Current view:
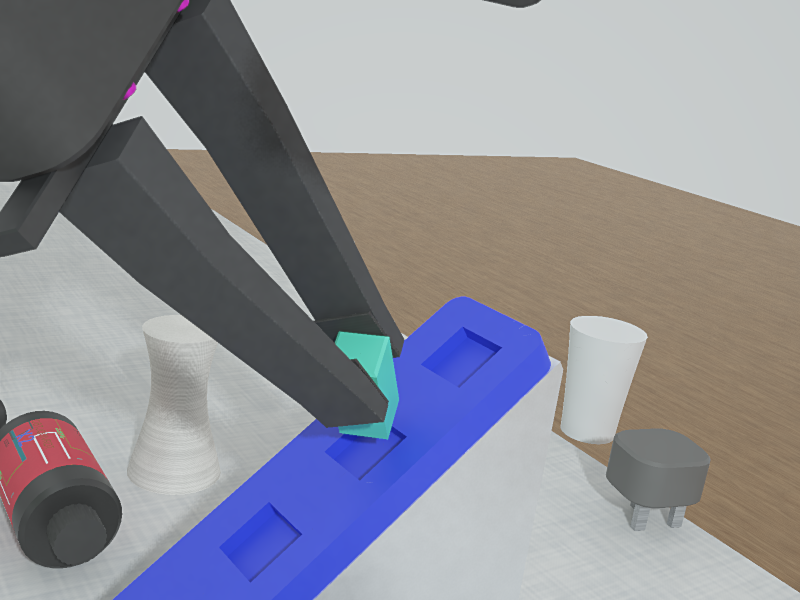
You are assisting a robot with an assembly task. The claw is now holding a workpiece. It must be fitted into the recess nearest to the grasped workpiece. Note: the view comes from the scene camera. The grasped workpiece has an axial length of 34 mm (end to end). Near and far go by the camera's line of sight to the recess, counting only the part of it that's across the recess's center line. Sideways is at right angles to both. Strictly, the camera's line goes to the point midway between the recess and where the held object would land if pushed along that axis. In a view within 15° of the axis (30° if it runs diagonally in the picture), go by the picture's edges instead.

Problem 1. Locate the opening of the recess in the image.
[365, 444]

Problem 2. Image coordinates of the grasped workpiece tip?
[370, 417]

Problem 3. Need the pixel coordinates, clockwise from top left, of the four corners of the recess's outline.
[324, 451], [369, 410], [407, 436], [359, 480]

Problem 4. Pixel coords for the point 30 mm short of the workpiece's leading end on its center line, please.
[358, 360]

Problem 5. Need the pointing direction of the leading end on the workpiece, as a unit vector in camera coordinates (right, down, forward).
[0.09, 0.68, 0.72]

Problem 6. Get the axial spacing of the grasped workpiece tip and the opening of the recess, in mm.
7.2 mm

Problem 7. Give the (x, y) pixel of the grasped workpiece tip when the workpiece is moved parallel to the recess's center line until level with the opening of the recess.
[378, 431]

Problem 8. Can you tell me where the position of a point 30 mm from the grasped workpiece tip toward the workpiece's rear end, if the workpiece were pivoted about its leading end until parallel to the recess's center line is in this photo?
[334, 357]

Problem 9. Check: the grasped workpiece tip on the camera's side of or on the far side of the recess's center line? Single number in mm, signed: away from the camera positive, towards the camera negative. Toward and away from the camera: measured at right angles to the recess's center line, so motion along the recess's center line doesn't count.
2.1

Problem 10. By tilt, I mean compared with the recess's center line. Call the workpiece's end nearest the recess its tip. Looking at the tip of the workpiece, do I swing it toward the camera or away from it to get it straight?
Toward

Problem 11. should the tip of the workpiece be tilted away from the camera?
no

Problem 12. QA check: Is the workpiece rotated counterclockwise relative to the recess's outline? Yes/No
Yes

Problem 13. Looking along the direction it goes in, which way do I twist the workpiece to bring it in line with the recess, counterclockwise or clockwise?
Twist it 36° clockwise.

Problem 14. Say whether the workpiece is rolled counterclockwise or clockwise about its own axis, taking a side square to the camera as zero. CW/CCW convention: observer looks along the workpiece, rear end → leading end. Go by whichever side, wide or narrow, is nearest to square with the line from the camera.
Clockwise

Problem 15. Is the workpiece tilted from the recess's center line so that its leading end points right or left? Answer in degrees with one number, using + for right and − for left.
-11

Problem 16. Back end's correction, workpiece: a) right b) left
b
